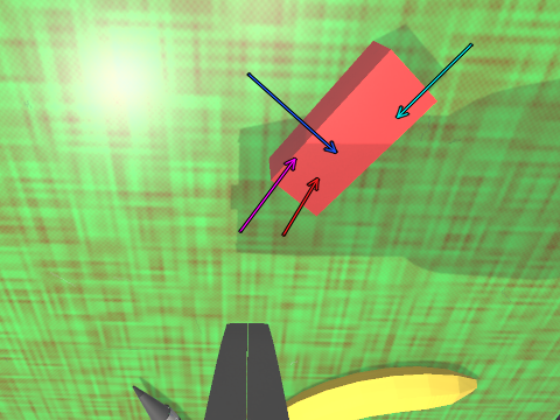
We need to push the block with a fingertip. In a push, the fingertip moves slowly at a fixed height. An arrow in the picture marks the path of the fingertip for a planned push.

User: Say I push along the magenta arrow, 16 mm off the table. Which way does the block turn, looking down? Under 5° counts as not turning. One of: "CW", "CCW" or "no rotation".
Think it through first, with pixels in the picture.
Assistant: The push goes from (240, 231) to (294, 159).
In the picture, it goes mostly up.
The center of mass is at (343, 133). Projected to the push's height, it's at (346, 137).
The push's line passes left of the center of mass.
Pushing up, left of the center of mass, turns it clockwise.
Answer: CW
